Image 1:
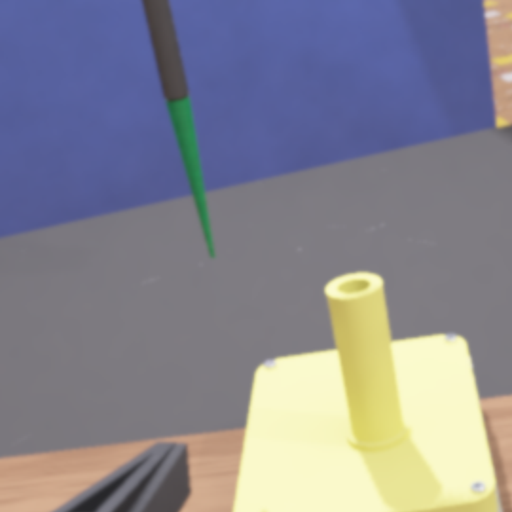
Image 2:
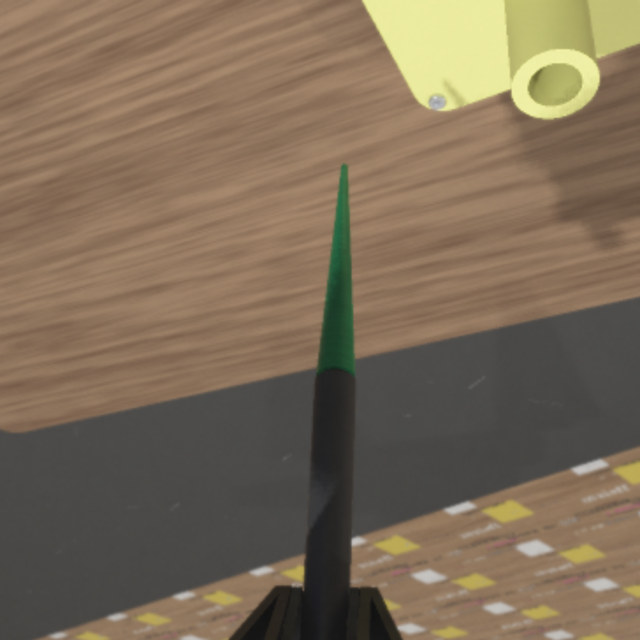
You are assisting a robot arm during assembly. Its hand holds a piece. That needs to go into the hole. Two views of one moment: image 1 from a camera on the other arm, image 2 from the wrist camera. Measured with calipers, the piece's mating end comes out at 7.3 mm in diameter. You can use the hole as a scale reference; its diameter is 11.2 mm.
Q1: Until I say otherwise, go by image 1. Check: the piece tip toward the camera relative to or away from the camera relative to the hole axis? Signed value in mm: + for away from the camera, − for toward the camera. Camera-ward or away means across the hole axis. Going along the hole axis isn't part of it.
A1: 14.9

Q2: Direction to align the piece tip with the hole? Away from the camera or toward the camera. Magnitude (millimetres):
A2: 14.9 mm toward

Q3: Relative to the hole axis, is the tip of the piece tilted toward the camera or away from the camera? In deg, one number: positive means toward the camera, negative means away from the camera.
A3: 0

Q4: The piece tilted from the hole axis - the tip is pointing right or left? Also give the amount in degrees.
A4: 0 deg

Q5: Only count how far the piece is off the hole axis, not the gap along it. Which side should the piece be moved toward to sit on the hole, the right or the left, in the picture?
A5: right

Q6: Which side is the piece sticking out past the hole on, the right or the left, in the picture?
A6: left

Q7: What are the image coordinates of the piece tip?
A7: (212, 257)

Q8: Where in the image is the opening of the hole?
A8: (353, 286)

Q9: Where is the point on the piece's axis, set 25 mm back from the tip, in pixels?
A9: (196, 184)

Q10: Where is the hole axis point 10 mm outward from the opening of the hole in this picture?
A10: (349, 257)

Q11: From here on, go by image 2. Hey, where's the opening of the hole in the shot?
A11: (554, 85)

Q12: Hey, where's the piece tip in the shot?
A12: (344, 166)

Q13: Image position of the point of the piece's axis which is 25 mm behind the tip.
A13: (340, 259)

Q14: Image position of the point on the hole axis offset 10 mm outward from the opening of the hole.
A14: (558, 119)

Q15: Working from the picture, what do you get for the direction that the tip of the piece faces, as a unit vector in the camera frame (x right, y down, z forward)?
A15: [0.03, -0.87, 0.49]

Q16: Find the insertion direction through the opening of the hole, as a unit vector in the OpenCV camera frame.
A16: [0.03, -0.87, 0.49]

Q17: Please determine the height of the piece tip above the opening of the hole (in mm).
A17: 12.8

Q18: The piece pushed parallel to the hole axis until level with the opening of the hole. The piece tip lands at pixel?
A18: (346, 123)

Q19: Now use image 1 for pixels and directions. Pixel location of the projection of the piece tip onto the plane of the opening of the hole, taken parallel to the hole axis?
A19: (220, 293)
